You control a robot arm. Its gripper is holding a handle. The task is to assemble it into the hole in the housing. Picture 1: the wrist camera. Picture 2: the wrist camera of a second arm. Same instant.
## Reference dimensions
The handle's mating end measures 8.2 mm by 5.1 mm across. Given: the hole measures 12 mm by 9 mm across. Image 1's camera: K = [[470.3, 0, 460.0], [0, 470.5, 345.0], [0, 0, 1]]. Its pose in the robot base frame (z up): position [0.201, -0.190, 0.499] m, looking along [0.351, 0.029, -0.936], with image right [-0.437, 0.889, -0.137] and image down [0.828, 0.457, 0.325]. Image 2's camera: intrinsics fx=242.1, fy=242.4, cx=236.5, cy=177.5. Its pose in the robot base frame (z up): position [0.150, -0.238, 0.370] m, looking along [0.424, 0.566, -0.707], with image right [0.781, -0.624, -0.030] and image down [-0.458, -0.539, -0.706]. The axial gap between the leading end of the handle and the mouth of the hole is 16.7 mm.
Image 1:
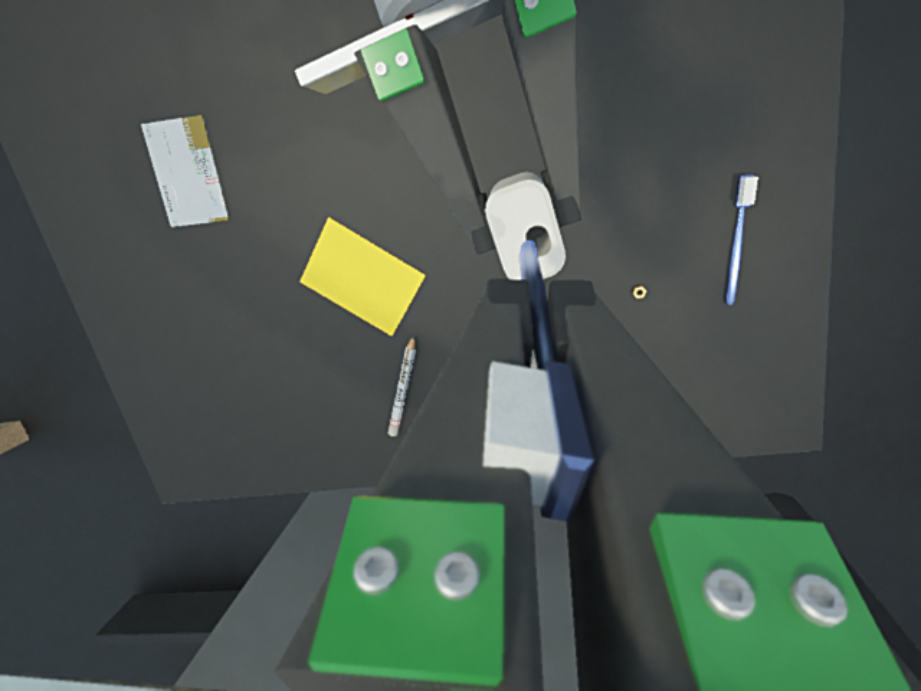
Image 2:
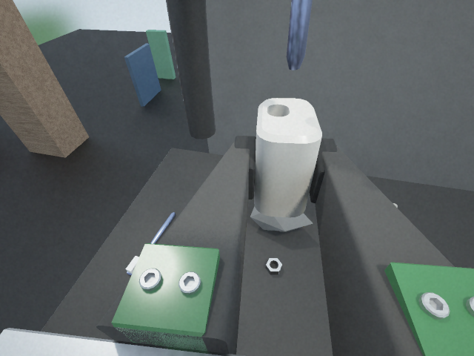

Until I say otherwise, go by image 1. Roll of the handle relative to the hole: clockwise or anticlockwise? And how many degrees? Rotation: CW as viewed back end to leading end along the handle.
29° clockwise
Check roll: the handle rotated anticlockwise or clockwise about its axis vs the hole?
Clockwise
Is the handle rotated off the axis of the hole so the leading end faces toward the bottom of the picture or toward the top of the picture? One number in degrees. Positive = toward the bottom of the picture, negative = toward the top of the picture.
-3
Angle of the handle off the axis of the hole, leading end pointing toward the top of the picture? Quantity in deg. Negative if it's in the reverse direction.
3
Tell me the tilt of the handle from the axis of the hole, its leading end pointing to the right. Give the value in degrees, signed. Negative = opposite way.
-1
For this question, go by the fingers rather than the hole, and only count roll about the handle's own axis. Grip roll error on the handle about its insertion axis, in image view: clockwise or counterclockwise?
clockwise
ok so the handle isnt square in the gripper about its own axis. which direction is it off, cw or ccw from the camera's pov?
cw
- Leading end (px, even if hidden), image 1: (526,249)
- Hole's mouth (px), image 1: (538,241)
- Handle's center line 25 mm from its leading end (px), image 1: (530,272)
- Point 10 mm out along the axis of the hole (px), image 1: (539,247)
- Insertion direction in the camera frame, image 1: [0.10, -0.41, 0.91]
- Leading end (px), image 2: (294,68)
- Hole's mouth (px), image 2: (278,110)
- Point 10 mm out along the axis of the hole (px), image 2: (280,85)
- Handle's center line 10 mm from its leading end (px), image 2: (298,36)
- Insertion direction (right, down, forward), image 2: [0.02, 0.77, 0.64]
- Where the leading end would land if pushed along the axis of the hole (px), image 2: (288,112)
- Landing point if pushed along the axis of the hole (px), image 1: (525,239)
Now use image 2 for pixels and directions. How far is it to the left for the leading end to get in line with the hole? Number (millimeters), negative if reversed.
4
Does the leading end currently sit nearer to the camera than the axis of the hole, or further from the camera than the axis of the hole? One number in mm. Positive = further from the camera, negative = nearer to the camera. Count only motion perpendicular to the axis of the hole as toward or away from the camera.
-2
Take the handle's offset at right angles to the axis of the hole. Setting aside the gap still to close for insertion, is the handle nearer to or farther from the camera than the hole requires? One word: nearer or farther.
nearer
